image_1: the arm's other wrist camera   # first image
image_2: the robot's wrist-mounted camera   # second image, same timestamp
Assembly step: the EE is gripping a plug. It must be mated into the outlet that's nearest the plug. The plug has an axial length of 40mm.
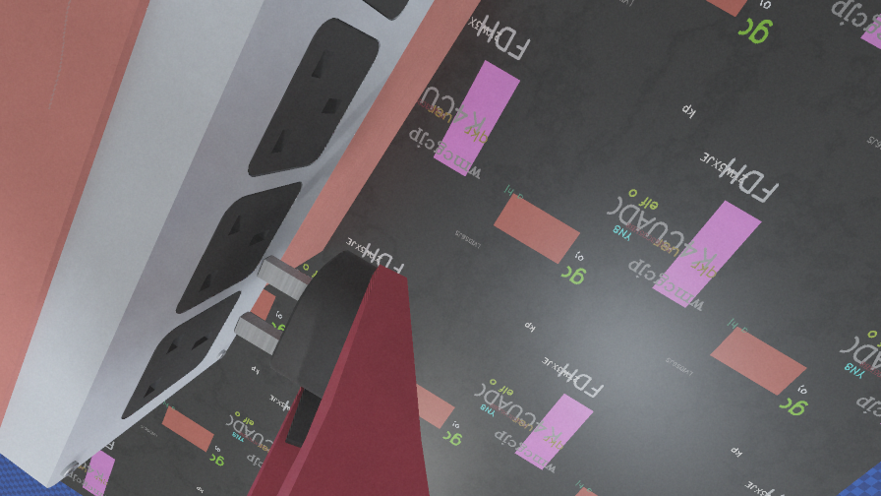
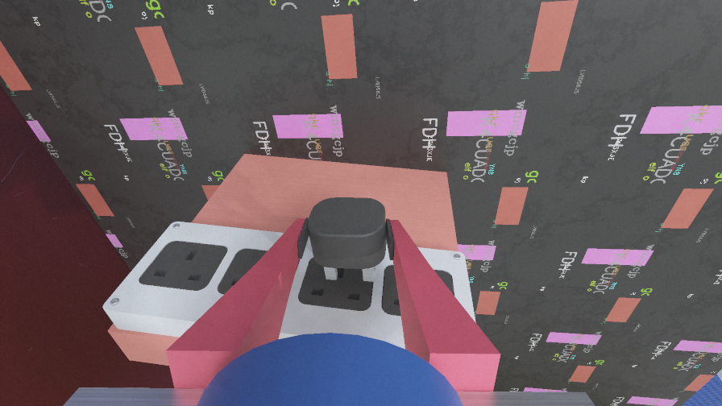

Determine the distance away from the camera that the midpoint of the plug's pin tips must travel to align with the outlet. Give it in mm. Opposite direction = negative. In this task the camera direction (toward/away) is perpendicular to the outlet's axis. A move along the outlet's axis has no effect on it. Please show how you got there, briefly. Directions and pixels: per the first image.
The first image: leading end at [268, 281], outlet at [244, 244]
The second image: leading end at [352, 266], outlet at [338, 281]
Let g be the gap along the axis, d the offset away from the first image's camera, and s the offset downward in the first image
s ≈ 4.7 mm
In the first image it looks 13.3 mm out along the axis: 0.94 g + 0.33 d - 0.01 s = 13.3
In the second image it looks 8.8 mm across the axis (right is positive): 0.73 d + 0.69 s = 8.8
Solving: g = 11.5 mm, d = 7.6 mm
So: -7.6
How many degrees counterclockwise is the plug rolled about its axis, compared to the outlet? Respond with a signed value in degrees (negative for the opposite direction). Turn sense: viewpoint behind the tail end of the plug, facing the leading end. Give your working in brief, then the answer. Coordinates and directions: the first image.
Across its leading end, its midline runs from [254, 314] to [284, 246]
Matched to the outlet, that would run from [254, 314] to [284, 246]
So it's rolled about 0°
So: 0
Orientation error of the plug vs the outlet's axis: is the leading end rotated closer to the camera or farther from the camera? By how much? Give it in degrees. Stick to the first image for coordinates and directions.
farther, 3°
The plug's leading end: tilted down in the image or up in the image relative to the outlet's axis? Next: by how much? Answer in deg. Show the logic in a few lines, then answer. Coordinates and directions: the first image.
Leading end at [268, 281]
20 mm back along its center line: [321, 313]
If it were straight, that would be at [318, 319]
The difference has a component of 6.5 px up in the image
At about 3.24 px/mm, that's 6.5 / 3.24 = 2.0 mm
Its tail end leans asin(2.0 / 20) = 6° that way, so its leading end points down in the image
So: down, 6°
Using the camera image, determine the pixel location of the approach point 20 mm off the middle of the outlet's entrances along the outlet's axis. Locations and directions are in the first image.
[296, 283]
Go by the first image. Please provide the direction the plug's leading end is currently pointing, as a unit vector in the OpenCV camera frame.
[-0.86, -0.51, 0.01]
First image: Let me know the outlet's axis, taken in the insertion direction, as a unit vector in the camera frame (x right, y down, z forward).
[-0.80, -0.60, 0.00]
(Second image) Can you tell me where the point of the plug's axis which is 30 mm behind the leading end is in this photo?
[348, 228]
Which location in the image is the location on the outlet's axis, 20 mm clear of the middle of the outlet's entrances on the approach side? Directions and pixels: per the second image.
[338, 259]
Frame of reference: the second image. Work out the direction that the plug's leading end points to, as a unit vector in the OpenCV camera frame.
[0.07, 0.81, 0.58]
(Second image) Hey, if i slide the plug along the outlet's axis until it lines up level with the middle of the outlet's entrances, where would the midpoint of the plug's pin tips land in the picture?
[352, 278]
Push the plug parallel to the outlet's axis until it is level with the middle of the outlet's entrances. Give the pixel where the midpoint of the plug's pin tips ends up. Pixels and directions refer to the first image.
[240, 260]
